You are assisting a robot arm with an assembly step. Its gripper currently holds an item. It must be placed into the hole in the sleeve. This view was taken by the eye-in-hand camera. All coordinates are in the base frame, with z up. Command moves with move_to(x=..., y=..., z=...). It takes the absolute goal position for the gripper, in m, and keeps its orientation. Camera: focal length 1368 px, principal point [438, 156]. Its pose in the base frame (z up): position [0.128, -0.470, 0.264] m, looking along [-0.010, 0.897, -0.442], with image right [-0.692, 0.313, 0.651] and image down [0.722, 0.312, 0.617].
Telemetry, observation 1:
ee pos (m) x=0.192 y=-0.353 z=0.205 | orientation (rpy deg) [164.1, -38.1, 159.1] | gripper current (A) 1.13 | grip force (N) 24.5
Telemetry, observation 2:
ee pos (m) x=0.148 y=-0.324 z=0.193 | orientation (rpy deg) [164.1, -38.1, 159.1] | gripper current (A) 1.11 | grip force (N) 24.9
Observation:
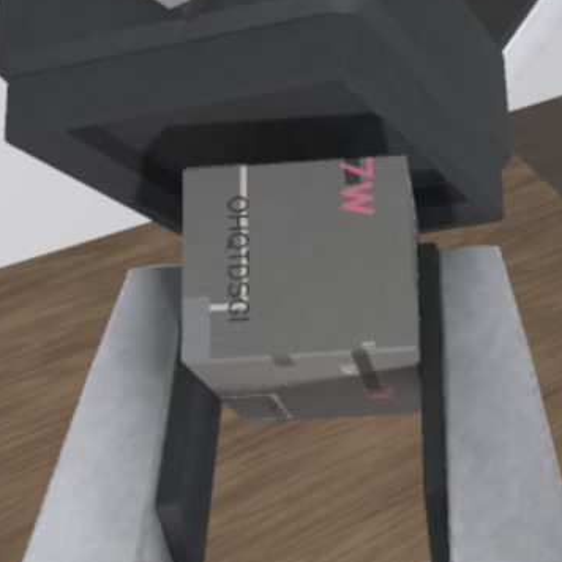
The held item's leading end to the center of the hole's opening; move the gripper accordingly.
move_to(x=0.148, y=-0.331, z=0.191)
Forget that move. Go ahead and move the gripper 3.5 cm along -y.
move_to(x=0.148, y=-0.359, z=0.193)
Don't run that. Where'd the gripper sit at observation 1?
x=0.192 y=-0.353 z=0.205
